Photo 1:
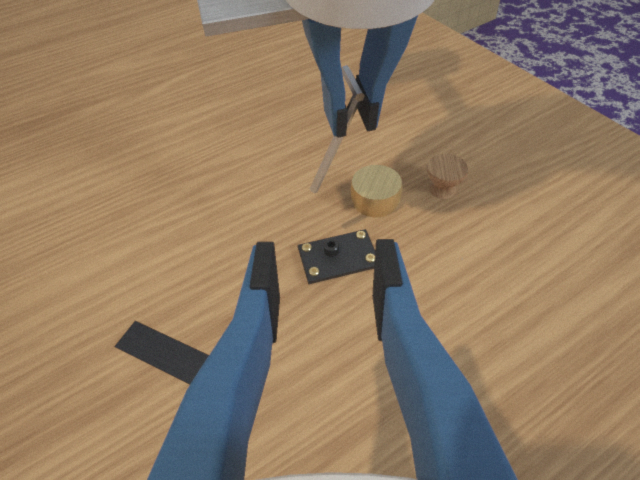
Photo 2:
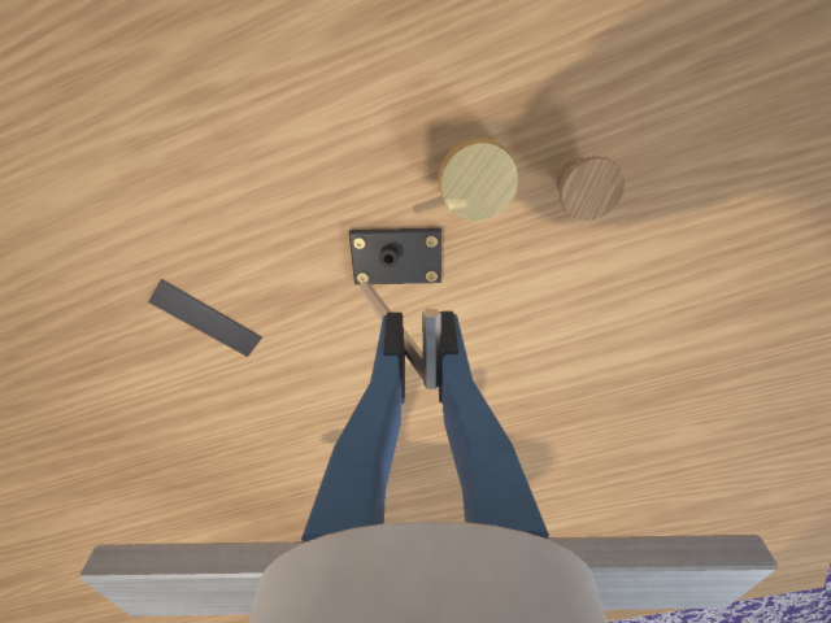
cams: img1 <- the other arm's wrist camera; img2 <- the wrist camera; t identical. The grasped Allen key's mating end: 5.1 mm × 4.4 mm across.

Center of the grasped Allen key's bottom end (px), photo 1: (313, 190)
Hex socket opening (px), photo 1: (331, 244)
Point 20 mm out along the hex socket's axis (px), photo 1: (330, 224)
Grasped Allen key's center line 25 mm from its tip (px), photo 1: (328, 157)
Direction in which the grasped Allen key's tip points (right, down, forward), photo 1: [-0.35, 0.66, 0.67]
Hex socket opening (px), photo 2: (388, 259)
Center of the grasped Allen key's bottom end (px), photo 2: (364, 286)
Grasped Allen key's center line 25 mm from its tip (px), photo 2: (384, 314)
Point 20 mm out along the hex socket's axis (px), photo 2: (386, 276)
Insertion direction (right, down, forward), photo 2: [0.00, -0.52, 0.86]
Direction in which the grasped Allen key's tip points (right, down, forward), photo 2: [-0.40, -0.47, 0.79]
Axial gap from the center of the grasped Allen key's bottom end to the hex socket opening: 44.6 mm
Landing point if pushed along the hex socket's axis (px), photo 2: (373, 245)
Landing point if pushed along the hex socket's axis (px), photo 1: (317, 238)

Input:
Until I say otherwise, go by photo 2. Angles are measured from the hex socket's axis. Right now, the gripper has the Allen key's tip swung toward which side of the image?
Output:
Left

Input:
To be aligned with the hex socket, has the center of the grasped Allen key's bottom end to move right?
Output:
Yes

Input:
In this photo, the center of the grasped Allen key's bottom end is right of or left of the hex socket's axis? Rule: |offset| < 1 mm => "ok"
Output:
Left

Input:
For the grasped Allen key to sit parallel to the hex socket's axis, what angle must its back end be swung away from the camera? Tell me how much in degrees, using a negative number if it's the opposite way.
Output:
5

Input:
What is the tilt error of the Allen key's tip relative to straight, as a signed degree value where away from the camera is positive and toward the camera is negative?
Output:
+5°

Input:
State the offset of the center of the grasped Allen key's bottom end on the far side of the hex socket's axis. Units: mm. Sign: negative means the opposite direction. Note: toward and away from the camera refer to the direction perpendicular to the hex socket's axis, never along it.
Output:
-5.7

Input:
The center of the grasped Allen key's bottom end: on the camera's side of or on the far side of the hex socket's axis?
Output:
Camera's side

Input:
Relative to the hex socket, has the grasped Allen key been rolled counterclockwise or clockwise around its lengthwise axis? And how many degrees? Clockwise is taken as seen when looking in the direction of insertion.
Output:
Hard to tell from this view: probably between 27 degrees clockwise and 8 degrees counterclockwise. A closer look or another angle would help.

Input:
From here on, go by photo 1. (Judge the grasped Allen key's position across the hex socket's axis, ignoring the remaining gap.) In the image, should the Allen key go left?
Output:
No

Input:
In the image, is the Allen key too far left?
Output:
Yes

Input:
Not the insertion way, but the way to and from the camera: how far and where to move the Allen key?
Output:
5.8 mm closer to the camera
